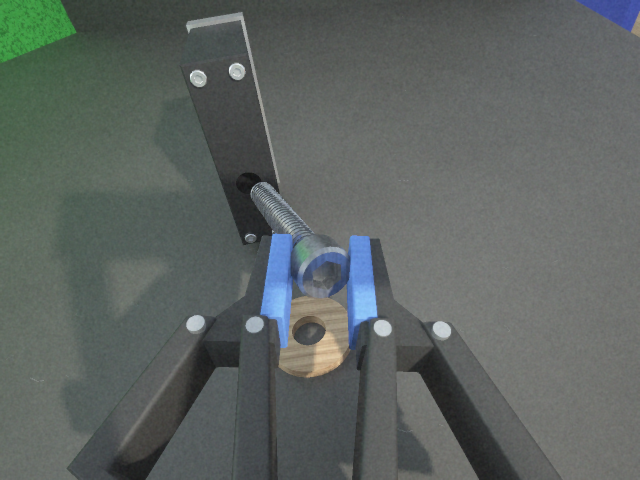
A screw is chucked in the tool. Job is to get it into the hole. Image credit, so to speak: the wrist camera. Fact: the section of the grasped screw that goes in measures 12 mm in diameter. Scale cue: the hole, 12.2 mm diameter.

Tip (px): (262, 193)
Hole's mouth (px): (248, 183)
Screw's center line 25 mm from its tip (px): (276, 211)
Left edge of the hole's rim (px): (236, 184)
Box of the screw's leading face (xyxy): [250, 181, 273, 204]
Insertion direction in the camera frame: [-0.20, -0.65, 0.74]
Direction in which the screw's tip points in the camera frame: [-0.38, -0.42, 0.82]
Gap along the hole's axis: 1.7 mm

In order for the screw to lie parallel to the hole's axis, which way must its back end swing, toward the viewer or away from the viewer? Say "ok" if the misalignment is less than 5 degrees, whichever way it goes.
Away

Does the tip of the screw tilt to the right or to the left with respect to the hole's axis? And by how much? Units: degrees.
11 degrees left

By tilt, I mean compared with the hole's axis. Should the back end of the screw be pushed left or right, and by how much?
Left, 11°

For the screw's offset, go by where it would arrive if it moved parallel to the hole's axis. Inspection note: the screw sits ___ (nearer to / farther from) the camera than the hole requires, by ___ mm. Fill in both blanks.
Farther from, 5.1 mm

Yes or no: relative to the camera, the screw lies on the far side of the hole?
Yes
